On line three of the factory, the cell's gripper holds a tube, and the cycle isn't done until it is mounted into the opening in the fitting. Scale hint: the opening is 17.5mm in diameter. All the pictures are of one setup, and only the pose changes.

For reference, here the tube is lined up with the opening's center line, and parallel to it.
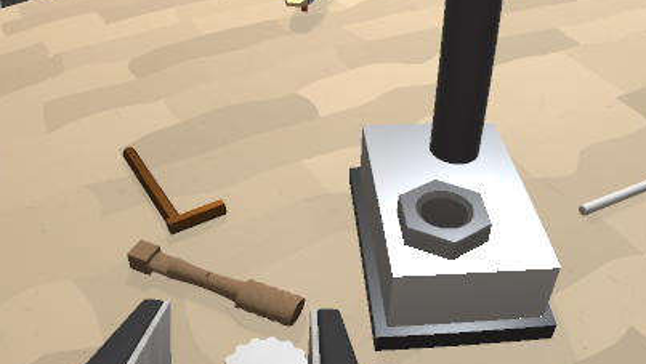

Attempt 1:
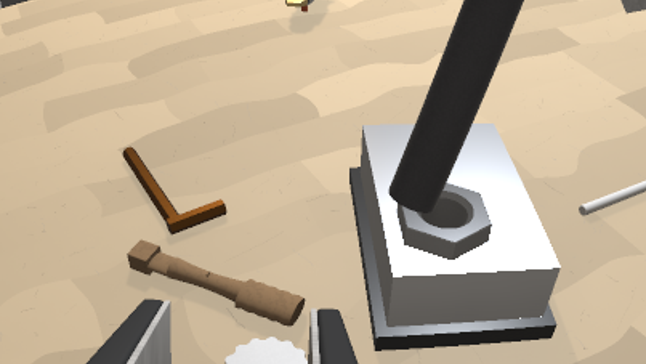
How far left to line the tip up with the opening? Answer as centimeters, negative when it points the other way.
-1.19

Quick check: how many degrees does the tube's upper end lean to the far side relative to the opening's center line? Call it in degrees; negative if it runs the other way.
13

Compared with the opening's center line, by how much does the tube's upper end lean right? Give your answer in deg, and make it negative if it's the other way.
15
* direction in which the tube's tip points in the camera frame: [-0.28, 0.82, 0.50]
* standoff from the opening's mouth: 1.16 cm

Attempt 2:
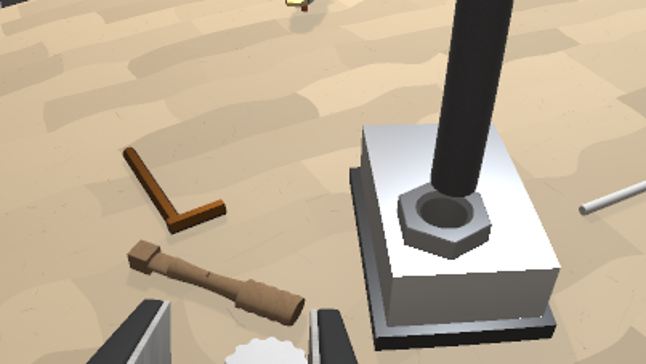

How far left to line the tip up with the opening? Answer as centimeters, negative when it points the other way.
0.15

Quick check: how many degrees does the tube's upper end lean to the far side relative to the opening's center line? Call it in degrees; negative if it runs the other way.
-1

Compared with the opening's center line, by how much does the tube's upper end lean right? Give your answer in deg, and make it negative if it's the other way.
1
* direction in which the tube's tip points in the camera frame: [0.00, 0.74, 0.68]
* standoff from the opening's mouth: 1.15 cm

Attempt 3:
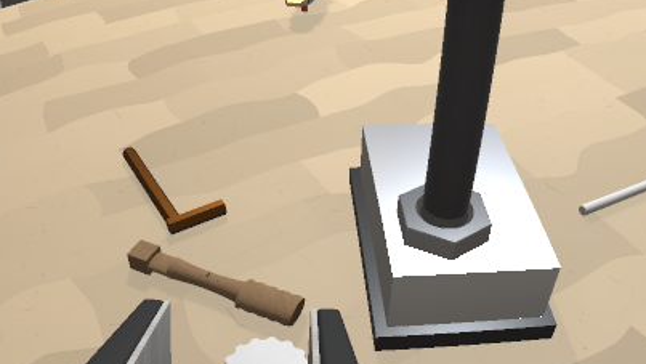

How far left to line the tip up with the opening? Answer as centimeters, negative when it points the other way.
0.00

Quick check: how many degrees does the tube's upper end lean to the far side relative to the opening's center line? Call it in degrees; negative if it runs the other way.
0

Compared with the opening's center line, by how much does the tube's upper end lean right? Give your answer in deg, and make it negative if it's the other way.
0
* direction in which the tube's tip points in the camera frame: [0.01, 0.76, 0.65]
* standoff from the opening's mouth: 0.23 cm

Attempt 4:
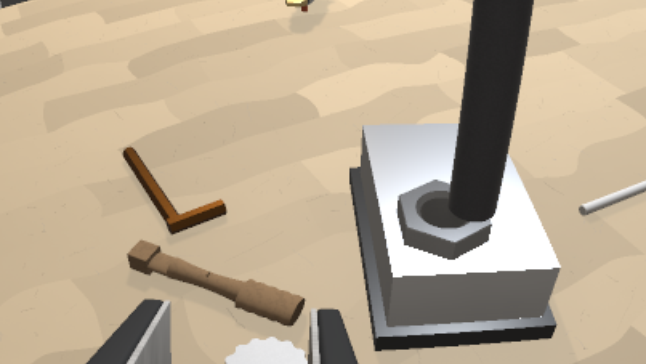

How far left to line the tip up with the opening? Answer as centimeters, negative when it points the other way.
0.92

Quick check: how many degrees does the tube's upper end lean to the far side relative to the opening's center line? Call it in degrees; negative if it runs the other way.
0

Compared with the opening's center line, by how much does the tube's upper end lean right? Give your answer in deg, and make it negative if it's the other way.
-1
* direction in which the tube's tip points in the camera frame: [0.03, 0.75, 0.66]
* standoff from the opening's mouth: 1.04 cm

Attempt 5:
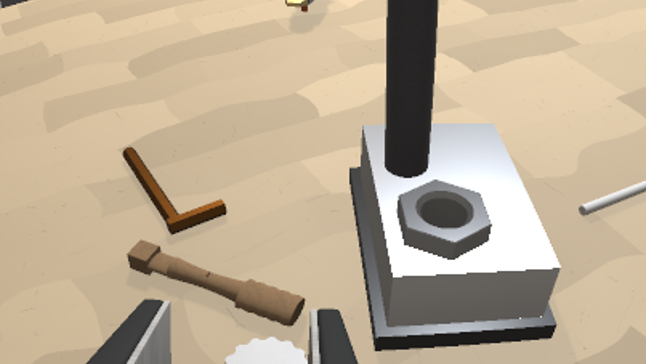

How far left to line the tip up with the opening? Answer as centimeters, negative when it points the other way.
-1.63

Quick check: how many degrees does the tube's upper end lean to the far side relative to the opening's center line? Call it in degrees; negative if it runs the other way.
-1

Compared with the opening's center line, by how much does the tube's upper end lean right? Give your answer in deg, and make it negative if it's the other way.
-2
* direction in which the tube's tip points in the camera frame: [0.06, 0.74, 0.67]
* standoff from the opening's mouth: 0.33 cm

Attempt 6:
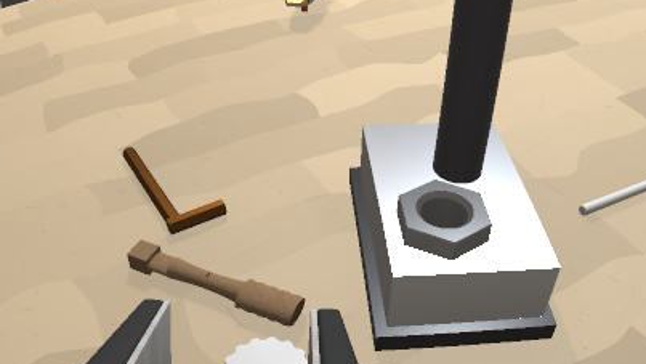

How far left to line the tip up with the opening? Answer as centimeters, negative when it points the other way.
0.19

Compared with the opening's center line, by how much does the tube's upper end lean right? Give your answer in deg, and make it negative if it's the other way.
1
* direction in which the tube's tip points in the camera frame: [0.01, 0.75, 0.66]
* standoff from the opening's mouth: 1.99 cm

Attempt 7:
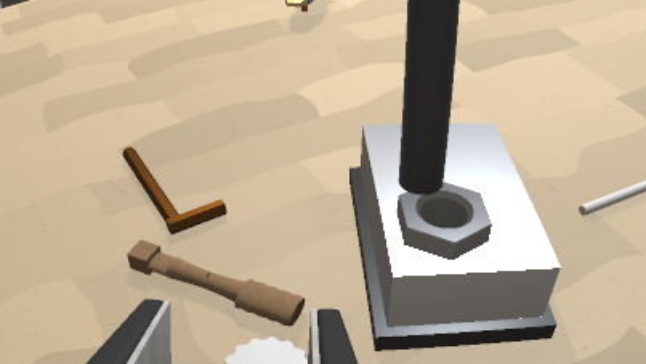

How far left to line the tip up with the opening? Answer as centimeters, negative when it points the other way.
-1.02

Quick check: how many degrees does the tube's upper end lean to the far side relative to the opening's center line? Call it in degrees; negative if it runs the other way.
3

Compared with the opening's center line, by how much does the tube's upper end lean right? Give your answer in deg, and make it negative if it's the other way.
-2
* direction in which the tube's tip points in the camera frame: [0.04, 0.79, 0.62]
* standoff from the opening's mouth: 0.06 cm
